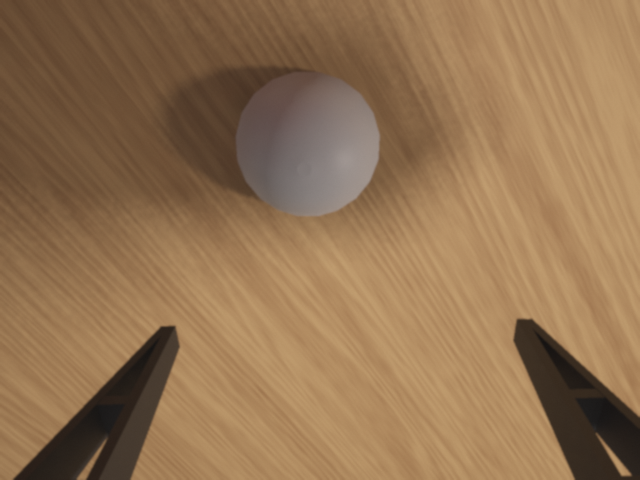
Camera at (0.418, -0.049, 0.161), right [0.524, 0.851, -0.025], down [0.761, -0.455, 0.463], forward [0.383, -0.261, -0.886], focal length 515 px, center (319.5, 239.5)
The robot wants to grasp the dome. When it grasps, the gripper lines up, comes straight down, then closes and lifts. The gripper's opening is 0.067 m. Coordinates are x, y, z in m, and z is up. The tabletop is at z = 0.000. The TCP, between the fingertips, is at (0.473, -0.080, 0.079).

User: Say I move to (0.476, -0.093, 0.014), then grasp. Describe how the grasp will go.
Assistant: The fingers miss it, and close on air.
